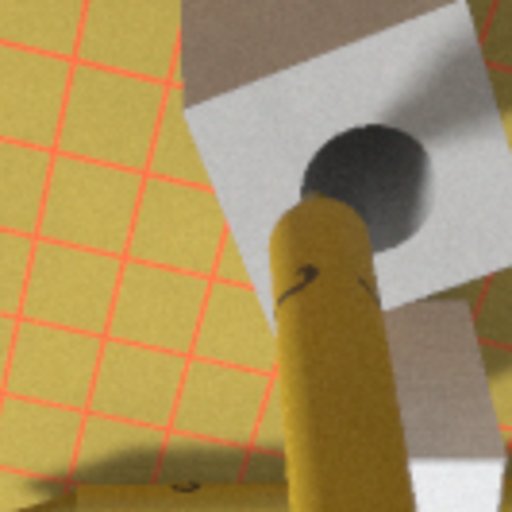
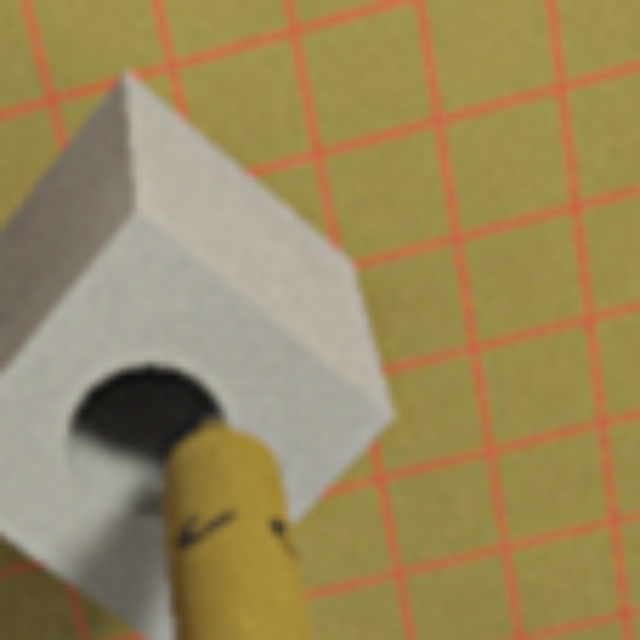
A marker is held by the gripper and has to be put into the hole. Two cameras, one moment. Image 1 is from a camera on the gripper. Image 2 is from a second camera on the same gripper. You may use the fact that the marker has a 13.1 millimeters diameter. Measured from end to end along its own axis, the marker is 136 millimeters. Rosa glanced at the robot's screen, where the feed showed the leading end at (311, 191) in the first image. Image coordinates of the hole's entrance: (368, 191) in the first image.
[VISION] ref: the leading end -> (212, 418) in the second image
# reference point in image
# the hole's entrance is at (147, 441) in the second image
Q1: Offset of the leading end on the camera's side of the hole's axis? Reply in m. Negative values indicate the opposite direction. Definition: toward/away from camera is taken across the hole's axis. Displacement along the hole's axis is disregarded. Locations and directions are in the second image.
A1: 0.0024

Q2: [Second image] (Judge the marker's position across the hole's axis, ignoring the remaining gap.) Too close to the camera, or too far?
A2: Too close.

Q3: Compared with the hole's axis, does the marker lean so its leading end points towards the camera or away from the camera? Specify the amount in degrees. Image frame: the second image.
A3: 0°

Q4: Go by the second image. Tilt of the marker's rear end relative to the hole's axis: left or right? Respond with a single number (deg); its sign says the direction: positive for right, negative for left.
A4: 0

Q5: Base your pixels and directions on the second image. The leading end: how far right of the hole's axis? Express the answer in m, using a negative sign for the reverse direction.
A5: 0.0075

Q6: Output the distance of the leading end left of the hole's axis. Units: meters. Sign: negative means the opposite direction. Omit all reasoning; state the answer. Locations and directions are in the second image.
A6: -0.0075
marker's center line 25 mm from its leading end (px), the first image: (323, 278)
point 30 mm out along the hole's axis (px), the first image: (388, 295)
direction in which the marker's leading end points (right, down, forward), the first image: [0.00, -0.65, 0.76]
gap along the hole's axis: 0.0014 m
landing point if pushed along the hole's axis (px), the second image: (211, 413)
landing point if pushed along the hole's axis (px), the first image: (311, 187)
